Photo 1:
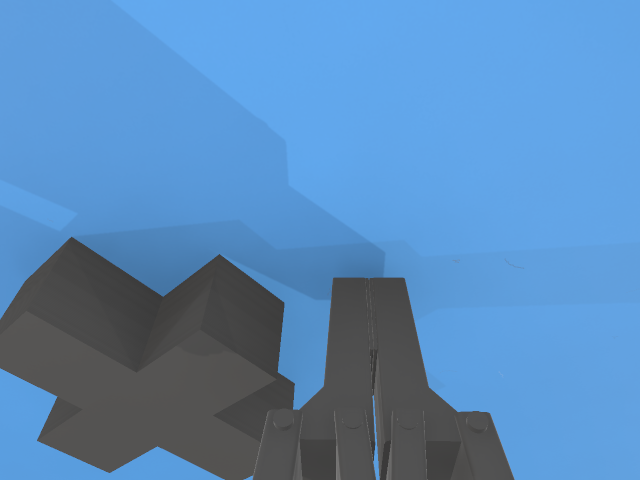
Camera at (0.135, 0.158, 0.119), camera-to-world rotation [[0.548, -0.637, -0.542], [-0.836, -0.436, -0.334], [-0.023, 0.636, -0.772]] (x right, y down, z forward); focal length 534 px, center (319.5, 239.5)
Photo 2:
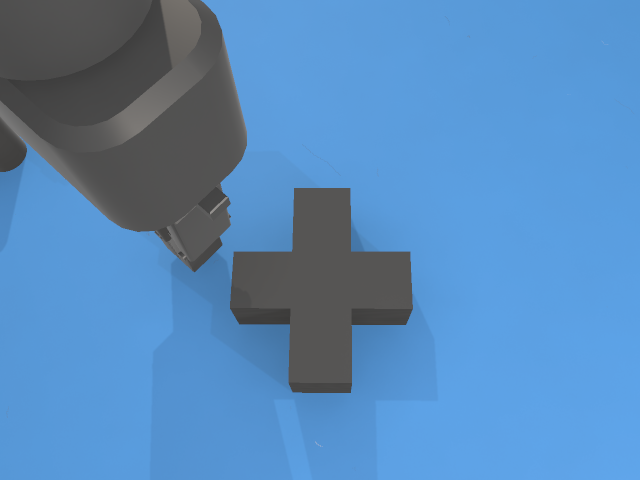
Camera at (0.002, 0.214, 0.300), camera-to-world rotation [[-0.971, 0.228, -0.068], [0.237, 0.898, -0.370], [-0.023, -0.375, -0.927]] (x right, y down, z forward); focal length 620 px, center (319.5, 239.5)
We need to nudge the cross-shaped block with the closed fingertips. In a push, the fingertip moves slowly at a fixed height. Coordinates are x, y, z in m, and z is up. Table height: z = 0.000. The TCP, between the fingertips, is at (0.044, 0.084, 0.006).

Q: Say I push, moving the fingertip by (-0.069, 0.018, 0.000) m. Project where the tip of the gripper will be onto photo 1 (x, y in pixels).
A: (213, 392)

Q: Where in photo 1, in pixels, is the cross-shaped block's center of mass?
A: (160, 372)

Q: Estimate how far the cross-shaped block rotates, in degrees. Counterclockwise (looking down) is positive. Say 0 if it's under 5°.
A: -29
